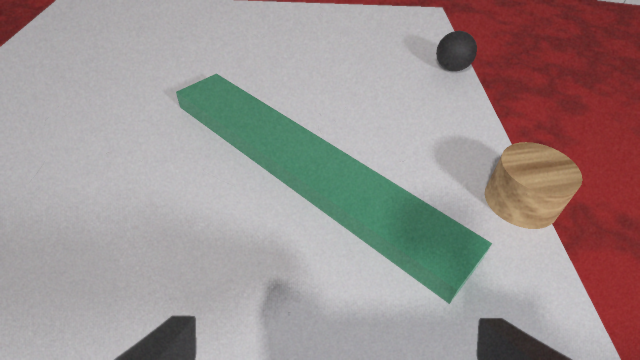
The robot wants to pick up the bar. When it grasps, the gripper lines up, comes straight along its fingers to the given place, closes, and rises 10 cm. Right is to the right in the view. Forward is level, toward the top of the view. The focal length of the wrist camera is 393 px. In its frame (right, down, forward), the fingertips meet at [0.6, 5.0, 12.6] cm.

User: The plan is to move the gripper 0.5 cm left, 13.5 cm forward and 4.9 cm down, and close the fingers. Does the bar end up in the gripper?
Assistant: No
